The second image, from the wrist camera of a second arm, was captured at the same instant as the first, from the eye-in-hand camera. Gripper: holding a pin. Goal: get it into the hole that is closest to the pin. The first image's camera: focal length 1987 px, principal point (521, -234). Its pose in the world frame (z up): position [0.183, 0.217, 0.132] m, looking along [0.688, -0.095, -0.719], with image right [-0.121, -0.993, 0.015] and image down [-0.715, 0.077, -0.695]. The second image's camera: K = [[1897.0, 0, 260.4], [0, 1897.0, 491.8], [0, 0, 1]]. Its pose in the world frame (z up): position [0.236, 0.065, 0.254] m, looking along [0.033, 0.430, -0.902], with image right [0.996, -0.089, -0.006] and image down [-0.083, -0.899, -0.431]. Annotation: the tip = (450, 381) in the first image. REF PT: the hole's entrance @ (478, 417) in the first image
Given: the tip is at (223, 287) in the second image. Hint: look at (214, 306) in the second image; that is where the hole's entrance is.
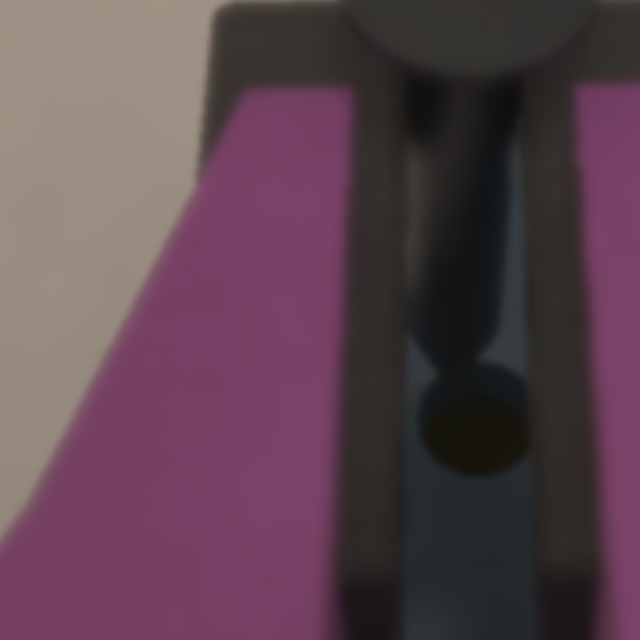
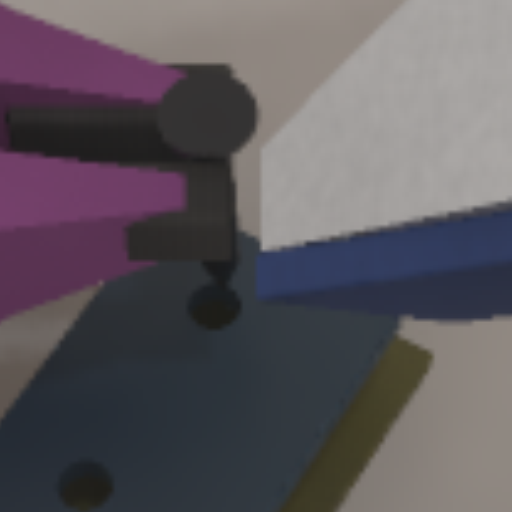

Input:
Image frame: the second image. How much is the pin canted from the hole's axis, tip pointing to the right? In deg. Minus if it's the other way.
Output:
1
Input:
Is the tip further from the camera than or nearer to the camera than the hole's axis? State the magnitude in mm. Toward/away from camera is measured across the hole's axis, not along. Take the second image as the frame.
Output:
1.7 mm further
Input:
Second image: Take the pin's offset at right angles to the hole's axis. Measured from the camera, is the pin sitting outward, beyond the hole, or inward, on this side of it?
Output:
Outward
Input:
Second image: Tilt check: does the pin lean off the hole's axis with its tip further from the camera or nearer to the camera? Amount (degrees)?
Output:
2° further
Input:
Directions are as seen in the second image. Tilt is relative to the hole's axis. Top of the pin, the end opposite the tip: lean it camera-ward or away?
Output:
Away
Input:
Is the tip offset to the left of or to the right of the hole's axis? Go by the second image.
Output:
right
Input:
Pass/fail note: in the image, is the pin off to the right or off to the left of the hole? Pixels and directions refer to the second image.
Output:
Off to the right
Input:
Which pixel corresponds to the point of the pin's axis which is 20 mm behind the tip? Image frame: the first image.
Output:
(458, 220)
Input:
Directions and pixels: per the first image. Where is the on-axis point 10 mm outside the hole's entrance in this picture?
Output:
(478, 341)
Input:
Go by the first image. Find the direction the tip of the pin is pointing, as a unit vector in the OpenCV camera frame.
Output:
[-0.05, 0.68, 0.73]
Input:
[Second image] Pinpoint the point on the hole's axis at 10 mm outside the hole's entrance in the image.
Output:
(212, 270)
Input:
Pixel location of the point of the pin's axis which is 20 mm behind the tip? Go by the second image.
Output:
(216, 214)
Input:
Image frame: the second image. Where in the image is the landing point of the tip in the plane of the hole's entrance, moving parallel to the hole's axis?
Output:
(223, 295)
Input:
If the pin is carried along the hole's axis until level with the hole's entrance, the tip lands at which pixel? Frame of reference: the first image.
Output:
(450, 398)
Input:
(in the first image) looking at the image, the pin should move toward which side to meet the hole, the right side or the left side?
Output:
the right side
